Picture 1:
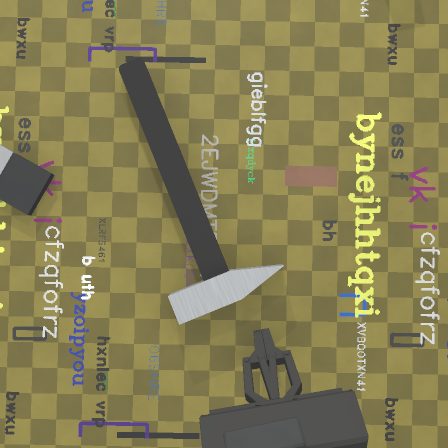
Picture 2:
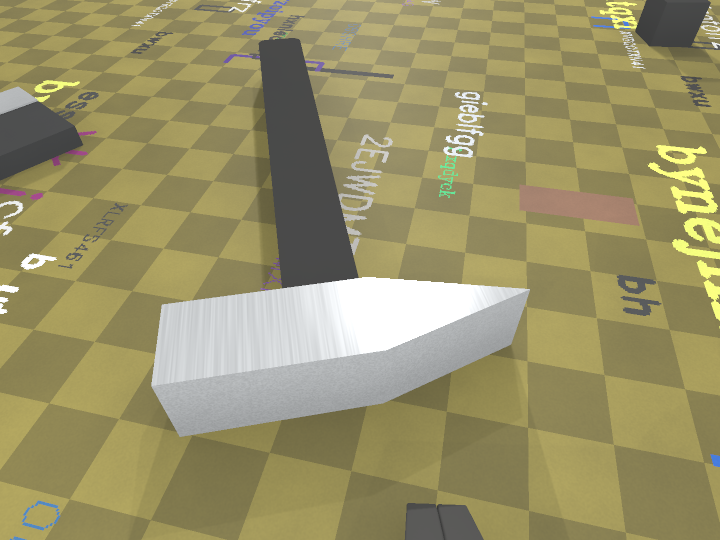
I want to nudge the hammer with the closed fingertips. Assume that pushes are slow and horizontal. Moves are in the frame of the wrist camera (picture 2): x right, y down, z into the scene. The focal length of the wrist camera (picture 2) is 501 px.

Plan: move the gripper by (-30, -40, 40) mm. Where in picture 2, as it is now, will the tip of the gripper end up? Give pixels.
(333, 356)

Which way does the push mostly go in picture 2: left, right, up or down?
up

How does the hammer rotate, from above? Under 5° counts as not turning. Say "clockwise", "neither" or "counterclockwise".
neither
